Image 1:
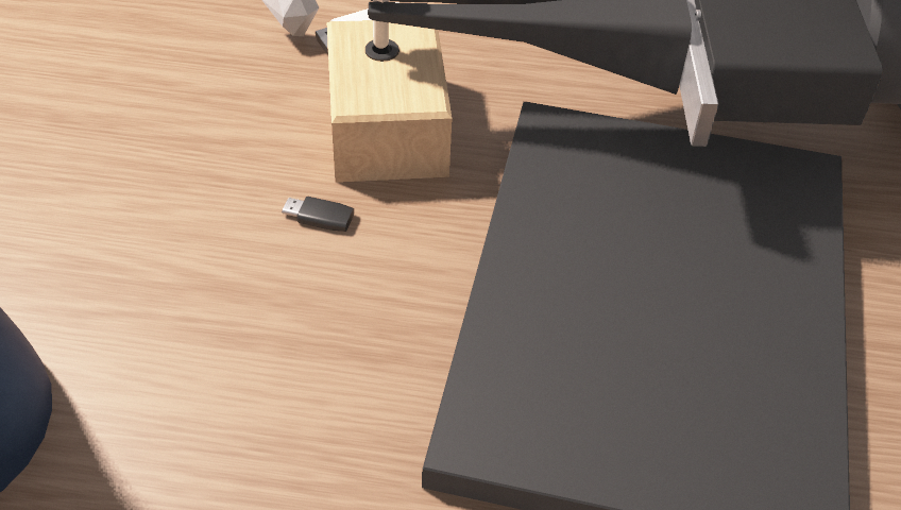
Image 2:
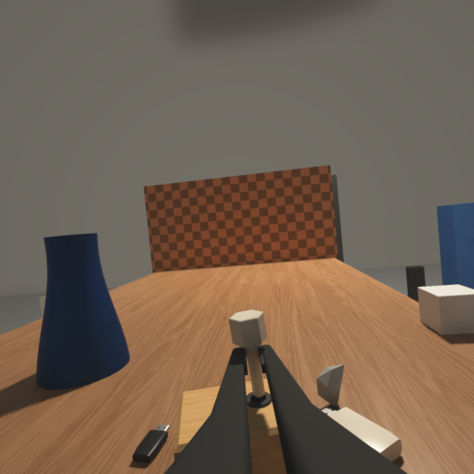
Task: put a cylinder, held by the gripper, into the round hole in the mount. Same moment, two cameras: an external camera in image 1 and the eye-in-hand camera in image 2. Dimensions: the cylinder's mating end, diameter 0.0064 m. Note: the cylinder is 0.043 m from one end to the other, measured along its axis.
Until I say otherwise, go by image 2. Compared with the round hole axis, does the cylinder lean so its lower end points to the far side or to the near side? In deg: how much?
1 degree to the far side

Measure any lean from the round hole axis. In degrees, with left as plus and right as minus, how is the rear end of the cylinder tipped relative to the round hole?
+4°
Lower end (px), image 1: (381, 46)
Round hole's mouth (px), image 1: (382, 48)
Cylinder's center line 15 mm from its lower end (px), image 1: (381, 17)
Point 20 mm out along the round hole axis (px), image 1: (381, 7)
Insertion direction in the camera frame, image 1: [-0.04, 0.66, 0.75]
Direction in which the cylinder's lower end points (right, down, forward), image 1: [-0.05, 0.60, 0.80]
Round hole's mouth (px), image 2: (258, 397)
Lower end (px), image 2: (259, 396)
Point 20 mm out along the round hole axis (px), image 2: (254, 359)
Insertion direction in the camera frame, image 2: [0.09, 1.00, 0.03]
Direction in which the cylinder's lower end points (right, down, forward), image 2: [0.17, 0.98, 0.05]
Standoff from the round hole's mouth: 0.0 cm
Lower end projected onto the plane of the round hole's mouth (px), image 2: (259, 396)
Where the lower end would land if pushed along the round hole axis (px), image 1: (381, 46)

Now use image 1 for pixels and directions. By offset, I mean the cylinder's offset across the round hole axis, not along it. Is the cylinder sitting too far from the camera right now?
Yes
